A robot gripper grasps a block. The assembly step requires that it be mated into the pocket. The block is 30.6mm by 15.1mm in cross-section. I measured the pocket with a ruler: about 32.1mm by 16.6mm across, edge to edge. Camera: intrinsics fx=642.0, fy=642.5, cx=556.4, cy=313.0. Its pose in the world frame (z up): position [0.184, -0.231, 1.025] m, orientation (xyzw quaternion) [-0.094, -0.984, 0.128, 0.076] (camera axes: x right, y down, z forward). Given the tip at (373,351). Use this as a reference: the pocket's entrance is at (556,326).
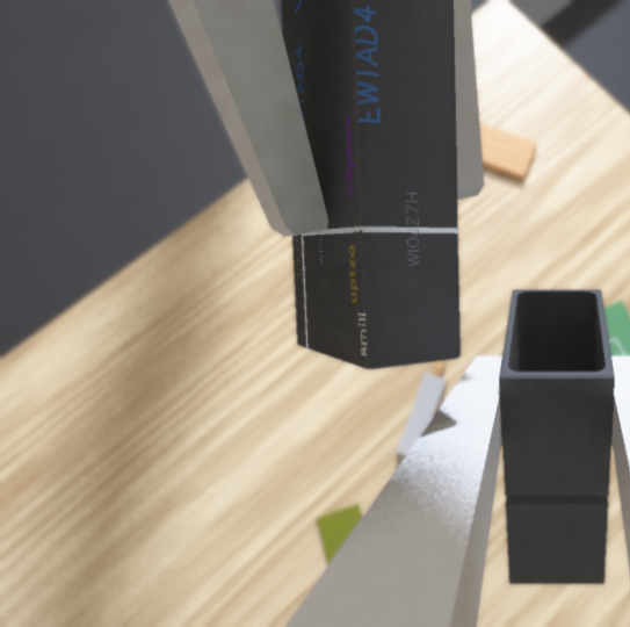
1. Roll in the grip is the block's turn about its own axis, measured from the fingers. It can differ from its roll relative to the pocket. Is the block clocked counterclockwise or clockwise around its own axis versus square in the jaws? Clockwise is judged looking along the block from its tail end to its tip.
Counterclockwise
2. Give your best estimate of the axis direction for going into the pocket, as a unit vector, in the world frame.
[0.07, 0.74, -0.67]
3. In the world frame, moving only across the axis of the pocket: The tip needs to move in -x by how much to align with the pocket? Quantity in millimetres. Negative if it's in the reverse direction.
32.5
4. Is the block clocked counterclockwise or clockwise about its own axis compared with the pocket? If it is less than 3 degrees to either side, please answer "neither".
Counterclockwise
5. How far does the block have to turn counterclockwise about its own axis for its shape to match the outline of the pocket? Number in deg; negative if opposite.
-39
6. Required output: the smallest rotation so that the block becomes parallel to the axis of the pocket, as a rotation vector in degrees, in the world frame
[-21, 4, 2]
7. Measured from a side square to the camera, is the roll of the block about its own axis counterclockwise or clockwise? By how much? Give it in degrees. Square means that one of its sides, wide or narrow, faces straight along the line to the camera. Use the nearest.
Counterclockwise, 23 degrees
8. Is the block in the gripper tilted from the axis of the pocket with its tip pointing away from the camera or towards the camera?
Towards
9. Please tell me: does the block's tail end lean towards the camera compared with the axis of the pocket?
No
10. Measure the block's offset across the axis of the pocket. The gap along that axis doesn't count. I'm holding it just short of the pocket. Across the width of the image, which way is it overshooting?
To the left.
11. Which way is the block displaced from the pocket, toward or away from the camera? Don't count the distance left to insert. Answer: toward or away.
toward
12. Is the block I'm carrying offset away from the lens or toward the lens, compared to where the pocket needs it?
It's offset toward the lens.
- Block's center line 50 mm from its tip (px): (362,22)
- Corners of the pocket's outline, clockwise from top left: (517,291), (596,291), (606,372), (507,372)
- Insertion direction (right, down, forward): [0.00, 0.89, 0.45]
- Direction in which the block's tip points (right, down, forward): [0.01, 1.00, 0.10]
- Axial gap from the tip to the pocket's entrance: 5.8 mm
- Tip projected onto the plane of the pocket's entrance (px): (378,382)
